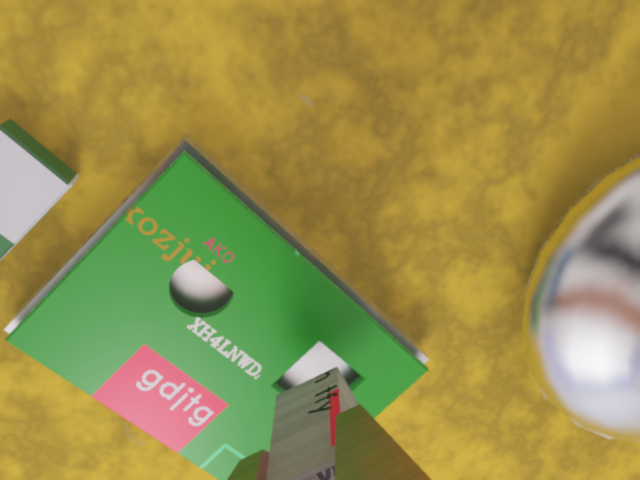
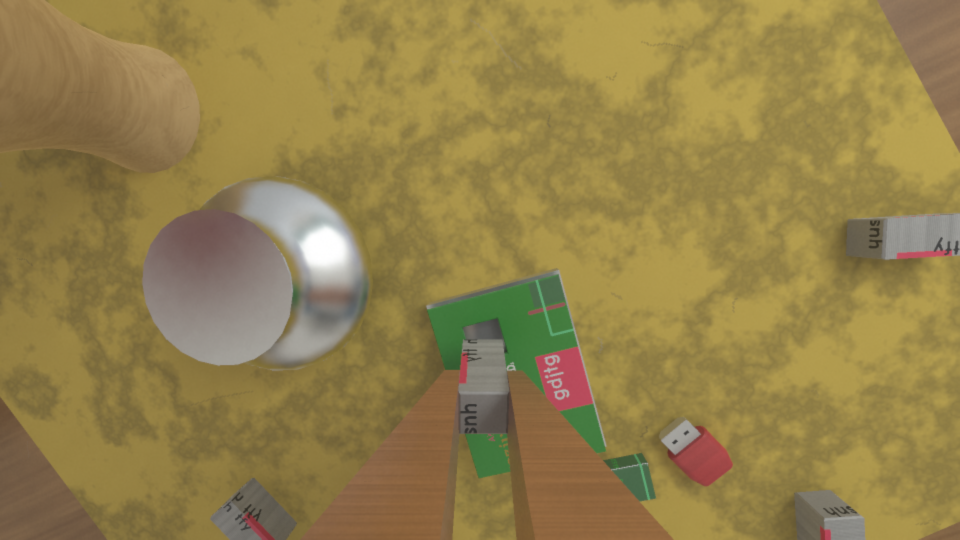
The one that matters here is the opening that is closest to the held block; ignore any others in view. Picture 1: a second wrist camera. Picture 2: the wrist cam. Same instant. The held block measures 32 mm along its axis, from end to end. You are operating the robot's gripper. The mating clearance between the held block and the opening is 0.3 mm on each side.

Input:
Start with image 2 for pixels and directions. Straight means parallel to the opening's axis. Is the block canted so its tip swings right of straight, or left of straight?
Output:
Left

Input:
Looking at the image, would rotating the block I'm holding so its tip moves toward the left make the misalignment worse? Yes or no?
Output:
Yes

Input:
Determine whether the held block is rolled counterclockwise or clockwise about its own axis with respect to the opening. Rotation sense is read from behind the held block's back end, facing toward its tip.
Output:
clockwise

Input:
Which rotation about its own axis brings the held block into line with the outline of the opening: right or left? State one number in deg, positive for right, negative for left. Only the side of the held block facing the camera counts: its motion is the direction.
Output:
-17

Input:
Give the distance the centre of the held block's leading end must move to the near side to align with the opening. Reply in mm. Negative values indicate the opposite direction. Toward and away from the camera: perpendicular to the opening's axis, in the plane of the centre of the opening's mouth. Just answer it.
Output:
2.1

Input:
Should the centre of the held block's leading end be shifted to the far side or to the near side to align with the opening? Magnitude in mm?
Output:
near side, 2.1 mm

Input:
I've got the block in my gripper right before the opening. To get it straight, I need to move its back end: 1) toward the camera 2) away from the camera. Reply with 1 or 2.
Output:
1

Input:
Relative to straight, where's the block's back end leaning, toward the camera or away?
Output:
It's leaning away from the camera.
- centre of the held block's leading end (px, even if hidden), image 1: (322, 406)
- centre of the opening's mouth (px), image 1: (319, 382)
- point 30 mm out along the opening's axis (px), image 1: (342, 472)
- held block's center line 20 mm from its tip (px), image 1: (323, 463)
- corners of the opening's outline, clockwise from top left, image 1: (273, 385), (319, 342), (363, 378), (318, 419)
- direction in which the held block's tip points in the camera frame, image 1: [-0.01, -0.27, 0.96]
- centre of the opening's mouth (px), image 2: (484, 340)
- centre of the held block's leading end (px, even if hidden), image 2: (482, 356)
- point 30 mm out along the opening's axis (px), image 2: (478, 371)
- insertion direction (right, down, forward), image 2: [0.08, -0.11, 0.99]
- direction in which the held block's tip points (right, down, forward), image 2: [-0.01, -0.27, 0.96]
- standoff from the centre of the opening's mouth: 11.7 mm
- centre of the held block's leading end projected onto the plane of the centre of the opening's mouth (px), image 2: (484, 345)
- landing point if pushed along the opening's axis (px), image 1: (314, 375)

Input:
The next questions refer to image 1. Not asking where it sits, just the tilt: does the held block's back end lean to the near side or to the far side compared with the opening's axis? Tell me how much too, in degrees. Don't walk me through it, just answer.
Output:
near side, 8 deg

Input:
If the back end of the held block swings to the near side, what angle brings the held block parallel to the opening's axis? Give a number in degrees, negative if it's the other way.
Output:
-8
